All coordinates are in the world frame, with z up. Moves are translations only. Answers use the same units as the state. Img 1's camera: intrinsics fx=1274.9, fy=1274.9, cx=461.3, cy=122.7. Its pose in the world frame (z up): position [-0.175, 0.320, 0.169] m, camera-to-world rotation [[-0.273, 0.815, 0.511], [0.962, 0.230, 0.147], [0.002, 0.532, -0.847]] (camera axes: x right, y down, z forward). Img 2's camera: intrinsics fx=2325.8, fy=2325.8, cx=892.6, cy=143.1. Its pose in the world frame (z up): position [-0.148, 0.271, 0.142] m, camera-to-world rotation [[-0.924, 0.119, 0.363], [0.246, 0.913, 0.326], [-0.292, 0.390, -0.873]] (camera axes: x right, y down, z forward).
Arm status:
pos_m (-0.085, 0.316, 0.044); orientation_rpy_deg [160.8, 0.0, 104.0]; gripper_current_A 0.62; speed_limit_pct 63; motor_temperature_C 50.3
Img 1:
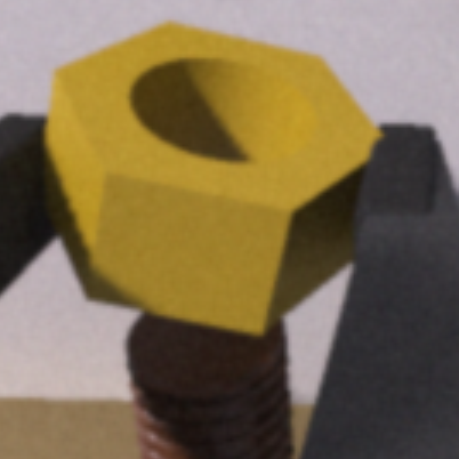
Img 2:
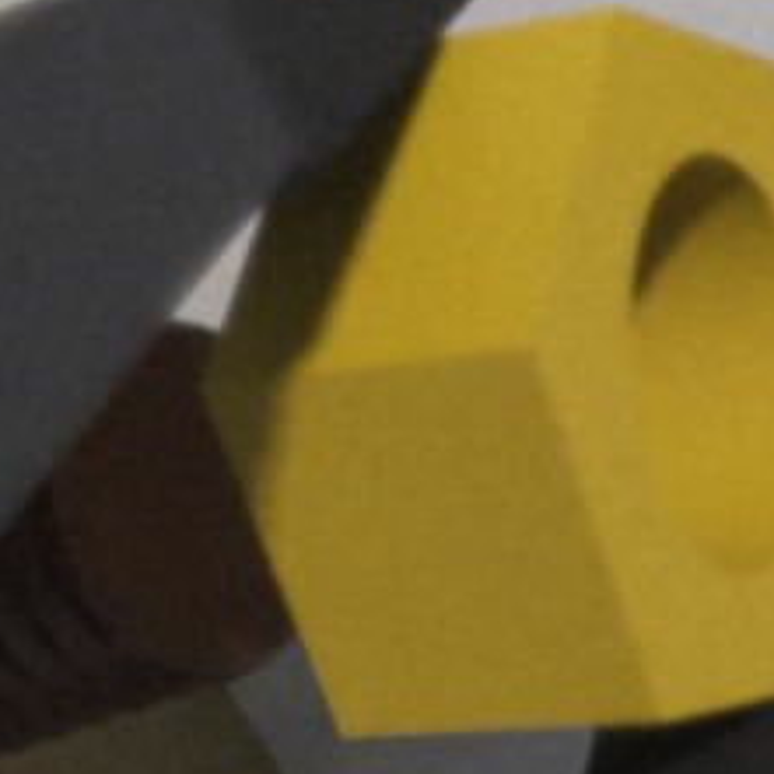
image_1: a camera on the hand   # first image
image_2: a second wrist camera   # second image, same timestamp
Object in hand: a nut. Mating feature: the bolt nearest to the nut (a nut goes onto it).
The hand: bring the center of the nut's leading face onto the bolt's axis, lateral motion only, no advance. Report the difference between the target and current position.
(0.000, 0.000, 0.002)

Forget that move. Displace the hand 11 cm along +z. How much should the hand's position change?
(0.000, 0.000, 0.110)
